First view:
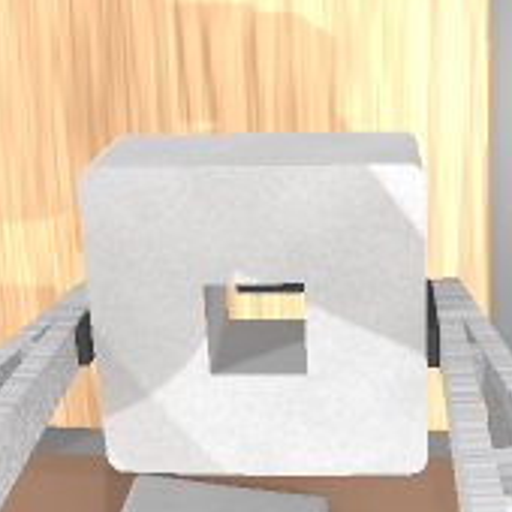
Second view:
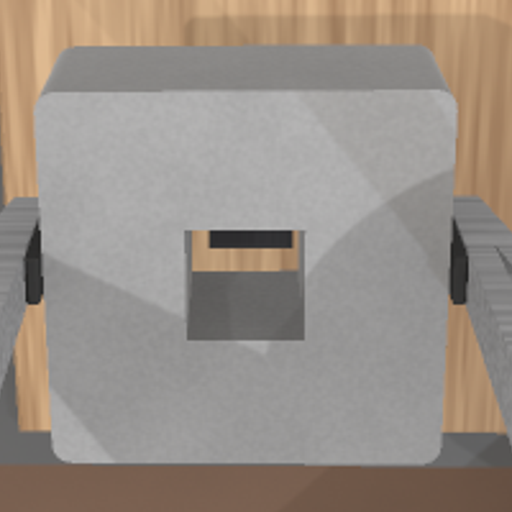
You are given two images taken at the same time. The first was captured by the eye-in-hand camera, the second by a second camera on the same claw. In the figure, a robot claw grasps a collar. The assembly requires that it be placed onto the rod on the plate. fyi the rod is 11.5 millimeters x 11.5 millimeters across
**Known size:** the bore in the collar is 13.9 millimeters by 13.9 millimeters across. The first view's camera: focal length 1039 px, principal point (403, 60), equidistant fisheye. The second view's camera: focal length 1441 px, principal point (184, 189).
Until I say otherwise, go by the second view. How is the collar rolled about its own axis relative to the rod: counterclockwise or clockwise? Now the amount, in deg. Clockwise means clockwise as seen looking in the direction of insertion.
0°

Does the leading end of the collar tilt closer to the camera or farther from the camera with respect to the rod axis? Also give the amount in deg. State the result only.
0°

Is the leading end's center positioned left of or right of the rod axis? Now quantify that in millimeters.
0.8 mm left

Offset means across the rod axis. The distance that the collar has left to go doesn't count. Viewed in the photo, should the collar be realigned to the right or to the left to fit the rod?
Right
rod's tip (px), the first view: (268, 262)
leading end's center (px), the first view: (269, 278)
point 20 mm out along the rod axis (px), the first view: (254, 307)
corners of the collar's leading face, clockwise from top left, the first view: (112, 133), (418, 129), (420, 409), (137, 408)
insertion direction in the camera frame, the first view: [-0.03, -0.14, 0.99]
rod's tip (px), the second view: (250, 211)
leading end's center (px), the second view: (244, 221)
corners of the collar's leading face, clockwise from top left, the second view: (55, 46), (435, 43), (420, 384), (72, 383)
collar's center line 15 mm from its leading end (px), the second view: (244, 266)
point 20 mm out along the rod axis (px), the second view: (251, 269)
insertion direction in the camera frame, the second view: [0.04, -0.34, 0.94]
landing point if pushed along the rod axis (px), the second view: (244, 206)
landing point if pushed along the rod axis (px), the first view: (272, 266)
